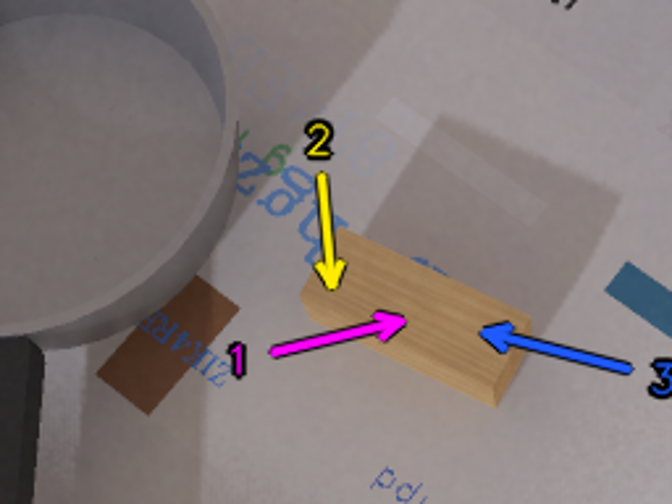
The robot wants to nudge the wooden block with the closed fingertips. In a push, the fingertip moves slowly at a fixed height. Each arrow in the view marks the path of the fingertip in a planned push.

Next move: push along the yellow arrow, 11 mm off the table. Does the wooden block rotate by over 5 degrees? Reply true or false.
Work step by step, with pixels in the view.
The push goes from (321, 176) to (332, 285).
In the view, it goes mostly down.
The center of mass is at (417, 317).
The push's line passes left of the center of mass.
Pushing down, left of the center of mass, turns it counterclockwise.
Answer: true
